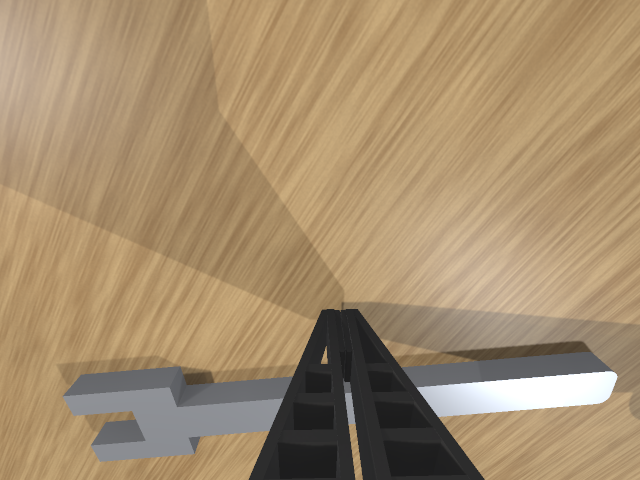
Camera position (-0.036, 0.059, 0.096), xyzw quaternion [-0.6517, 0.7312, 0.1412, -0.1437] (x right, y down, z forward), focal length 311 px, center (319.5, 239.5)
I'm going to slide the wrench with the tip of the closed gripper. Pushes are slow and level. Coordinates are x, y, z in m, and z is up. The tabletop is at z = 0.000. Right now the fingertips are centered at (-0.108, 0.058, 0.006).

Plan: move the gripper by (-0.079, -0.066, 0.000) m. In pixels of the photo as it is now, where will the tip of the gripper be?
(500, 448)

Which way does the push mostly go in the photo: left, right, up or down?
right

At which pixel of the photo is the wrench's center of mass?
(320, 400)

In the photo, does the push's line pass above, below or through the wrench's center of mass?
Above it

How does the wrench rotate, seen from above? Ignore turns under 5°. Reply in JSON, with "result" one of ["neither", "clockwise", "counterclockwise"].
{"result": "clockwise"}
